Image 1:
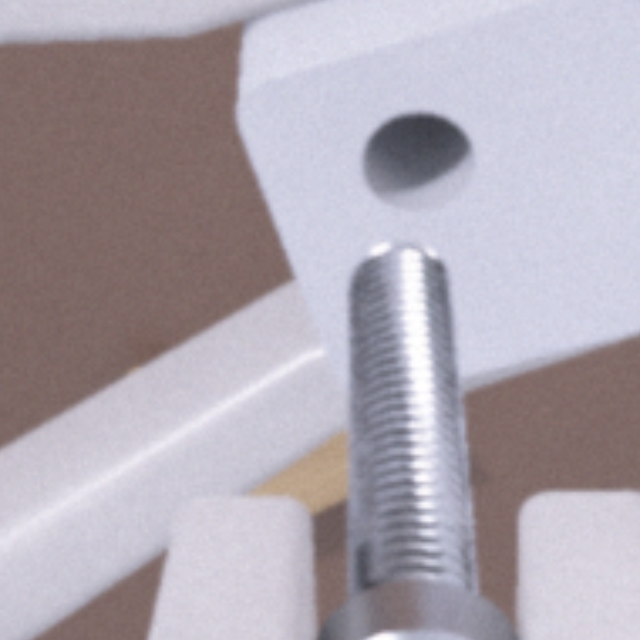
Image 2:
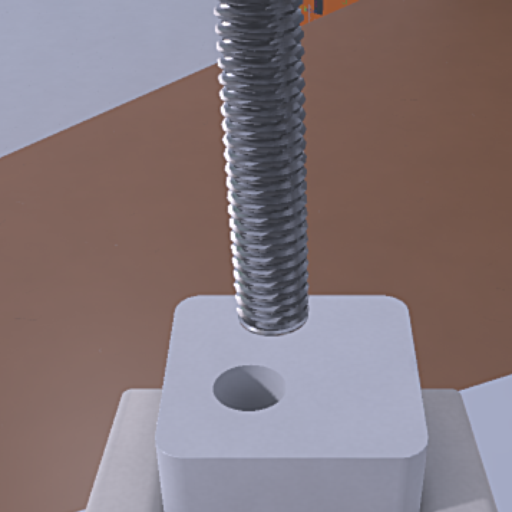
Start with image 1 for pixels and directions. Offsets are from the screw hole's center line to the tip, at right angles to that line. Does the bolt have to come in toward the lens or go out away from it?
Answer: in

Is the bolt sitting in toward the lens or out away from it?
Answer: out

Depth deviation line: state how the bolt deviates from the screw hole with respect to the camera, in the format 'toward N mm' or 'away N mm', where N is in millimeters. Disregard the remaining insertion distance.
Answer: away 3.6 mm

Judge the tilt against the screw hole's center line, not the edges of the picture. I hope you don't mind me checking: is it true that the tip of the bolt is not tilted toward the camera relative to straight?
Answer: Yes

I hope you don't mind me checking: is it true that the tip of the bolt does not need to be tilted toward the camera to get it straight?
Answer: No

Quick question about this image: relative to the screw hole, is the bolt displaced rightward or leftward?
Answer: It's displaced leftward.

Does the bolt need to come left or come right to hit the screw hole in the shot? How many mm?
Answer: Right, 1.9 mm

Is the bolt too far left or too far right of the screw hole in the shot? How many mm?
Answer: Left, 1.9 mm
